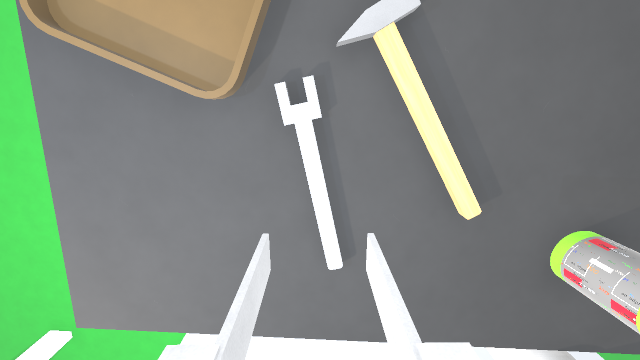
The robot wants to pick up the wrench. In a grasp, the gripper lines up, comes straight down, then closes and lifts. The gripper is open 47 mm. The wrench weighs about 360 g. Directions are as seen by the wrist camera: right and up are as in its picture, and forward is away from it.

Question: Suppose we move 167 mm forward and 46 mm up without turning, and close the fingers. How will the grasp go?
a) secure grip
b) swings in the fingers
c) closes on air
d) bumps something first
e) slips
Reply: a

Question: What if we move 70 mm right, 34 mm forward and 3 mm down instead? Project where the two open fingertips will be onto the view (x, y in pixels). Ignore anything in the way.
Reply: (395, 241) and (471, 241)

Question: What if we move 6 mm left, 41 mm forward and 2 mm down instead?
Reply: (271, 238) and (345, 237)

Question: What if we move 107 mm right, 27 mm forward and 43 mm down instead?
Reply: (460, 312) and (540, 311)

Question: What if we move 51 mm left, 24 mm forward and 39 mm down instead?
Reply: (189, 309) and (271, 308)

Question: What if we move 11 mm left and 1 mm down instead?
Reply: (247, 254) and (343, 253)

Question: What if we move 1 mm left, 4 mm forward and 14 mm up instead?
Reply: (269, 222) and (363, 221)

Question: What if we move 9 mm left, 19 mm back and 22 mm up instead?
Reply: (240, 209) and (351, 209)

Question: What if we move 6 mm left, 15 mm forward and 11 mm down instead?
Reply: (263, 264) and (349, 263)
